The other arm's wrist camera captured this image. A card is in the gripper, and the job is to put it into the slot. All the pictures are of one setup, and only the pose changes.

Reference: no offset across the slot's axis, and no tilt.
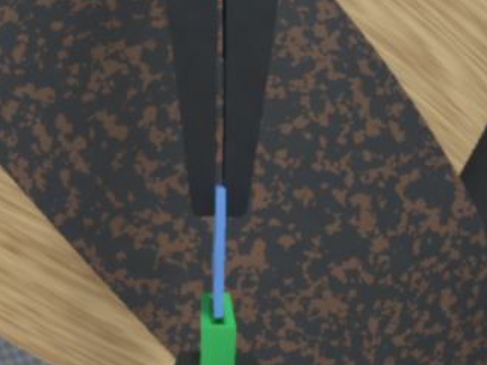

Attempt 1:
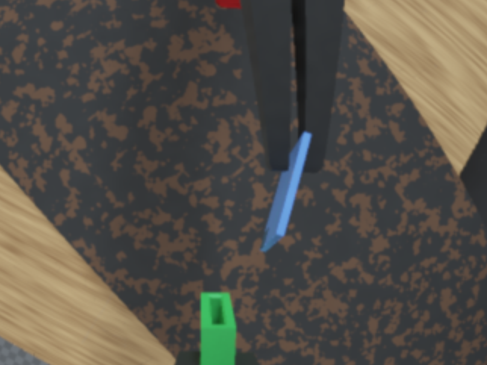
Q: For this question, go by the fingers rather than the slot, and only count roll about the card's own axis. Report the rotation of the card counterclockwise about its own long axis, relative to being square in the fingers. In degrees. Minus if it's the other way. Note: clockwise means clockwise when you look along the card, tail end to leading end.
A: 3
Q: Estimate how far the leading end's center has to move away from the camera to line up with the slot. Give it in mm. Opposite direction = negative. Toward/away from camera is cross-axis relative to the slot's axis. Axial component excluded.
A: -11.6
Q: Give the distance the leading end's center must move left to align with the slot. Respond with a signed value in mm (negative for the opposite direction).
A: 14.5
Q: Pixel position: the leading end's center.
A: (270, 244)

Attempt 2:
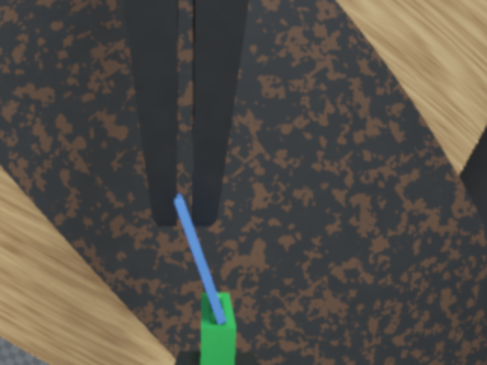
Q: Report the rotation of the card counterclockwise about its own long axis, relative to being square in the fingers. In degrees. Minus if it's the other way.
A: 1
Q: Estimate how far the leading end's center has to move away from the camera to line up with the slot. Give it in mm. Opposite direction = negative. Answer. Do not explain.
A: 2.1
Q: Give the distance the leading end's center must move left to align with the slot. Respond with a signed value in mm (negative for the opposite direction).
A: 0.3
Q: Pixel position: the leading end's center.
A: (217, 308)

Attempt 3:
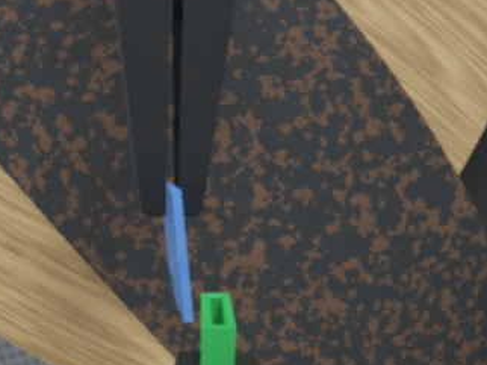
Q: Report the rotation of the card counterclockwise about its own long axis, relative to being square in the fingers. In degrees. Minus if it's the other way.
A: 1
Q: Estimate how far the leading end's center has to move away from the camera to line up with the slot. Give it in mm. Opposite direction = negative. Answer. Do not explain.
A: 4.1
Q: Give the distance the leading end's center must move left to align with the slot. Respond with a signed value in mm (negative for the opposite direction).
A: -9.6
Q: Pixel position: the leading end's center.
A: (181, 305)

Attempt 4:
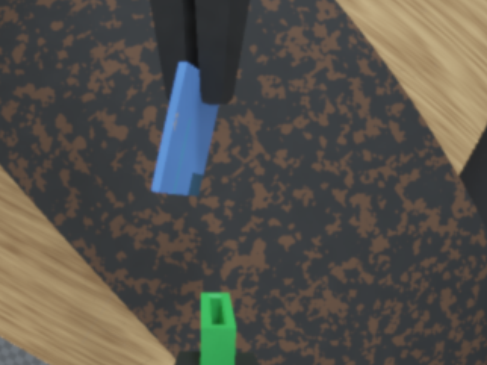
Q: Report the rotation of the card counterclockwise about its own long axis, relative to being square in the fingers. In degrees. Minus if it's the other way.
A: 1
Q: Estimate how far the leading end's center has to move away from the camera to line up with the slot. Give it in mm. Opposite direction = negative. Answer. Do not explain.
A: 0.8
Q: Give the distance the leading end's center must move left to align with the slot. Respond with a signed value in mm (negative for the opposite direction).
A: -11.0
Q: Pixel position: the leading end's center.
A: (177, 193)

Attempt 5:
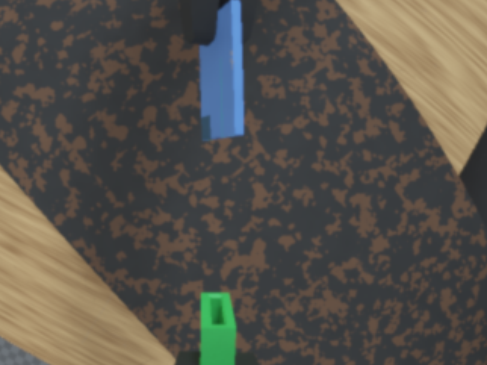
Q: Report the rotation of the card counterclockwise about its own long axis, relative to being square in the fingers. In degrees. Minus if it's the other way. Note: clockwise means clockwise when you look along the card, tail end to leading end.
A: 0
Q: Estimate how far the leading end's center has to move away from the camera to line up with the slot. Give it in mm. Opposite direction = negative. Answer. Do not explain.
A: 6.0
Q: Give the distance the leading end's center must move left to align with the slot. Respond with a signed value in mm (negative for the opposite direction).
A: 0.2
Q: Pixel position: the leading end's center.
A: (220, 137)

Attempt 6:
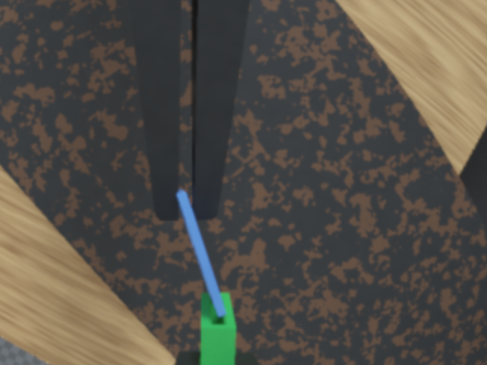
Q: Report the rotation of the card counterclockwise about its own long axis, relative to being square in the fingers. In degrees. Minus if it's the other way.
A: 0
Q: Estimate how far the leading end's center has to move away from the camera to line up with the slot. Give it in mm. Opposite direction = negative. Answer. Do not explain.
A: -0.2
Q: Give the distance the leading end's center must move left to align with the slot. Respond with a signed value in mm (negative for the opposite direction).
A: 0.0
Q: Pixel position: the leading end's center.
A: (216, 302)

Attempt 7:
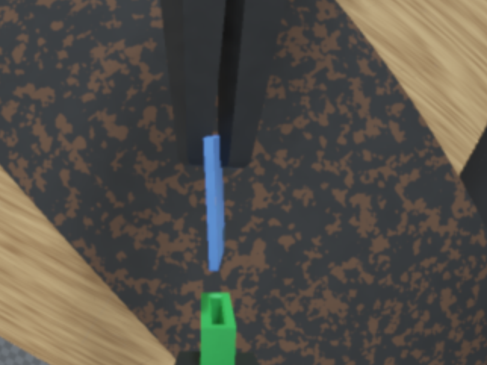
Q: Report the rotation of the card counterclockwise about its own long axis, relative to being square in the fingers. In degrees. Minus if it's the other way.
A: -27
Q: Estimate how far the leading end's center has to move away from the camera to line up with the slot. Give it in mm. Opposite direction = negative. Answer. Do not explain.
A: 0.0
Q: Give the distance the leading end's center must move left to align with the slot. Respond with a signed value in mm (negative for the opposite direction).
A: 0.0
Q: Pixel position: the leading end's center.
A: (217, 257)
